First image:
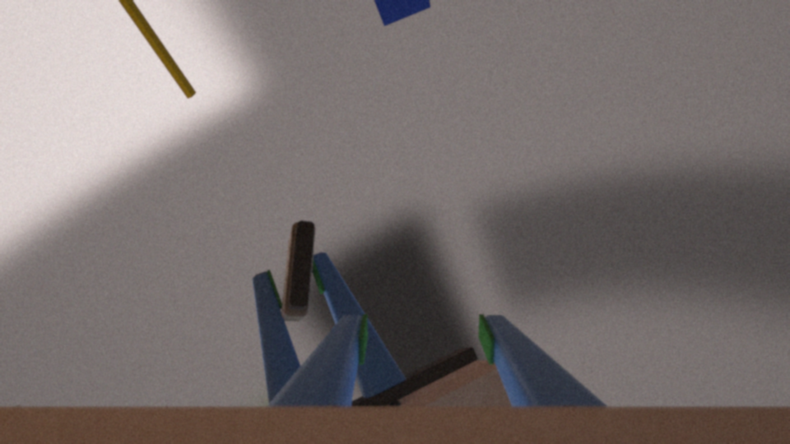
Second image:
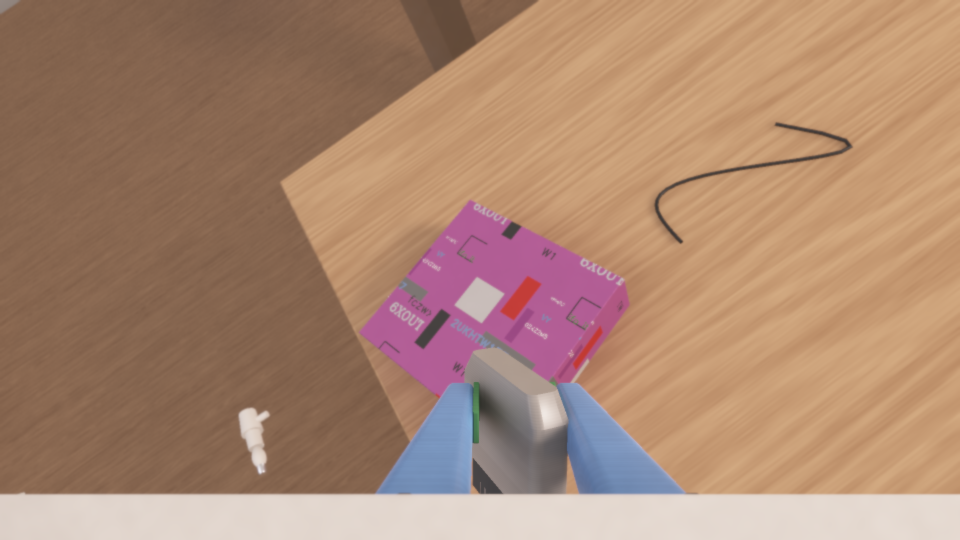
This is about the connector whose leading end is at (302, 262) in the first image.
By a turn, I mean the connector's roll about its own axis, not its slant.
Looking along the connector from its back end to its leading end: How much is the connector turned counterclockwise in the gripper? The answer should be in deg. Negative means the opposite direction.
24.9
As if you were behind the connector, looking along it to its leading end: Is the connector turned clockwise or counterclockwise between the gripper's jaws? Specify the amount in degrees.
counterclockwise, 24.9°
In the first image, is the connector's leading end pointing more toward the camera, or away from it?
toward
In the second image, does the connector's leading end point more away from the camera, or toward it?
away
